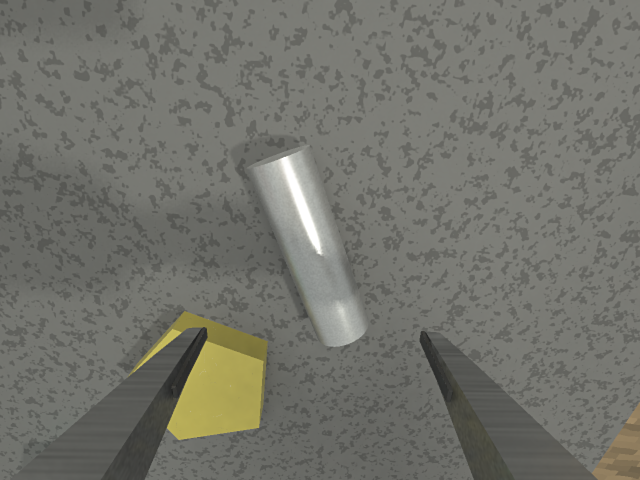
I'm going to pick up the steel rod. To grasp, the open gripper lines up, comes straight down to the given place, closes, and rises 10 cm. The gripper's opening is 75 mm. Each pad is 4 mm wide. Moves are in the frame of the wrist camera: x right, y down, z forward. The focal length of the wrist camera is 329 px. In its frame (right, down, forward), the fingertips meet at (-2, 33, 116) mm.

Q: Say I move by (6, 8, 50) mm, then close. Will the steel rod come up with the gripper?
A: No.

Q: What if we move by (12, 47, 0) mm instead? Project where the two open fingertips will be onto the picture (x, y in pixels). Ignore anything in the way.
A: (240, 466) and (452, 469)

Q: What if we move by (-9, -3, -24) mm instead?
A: (145, 346) and (413, 350)
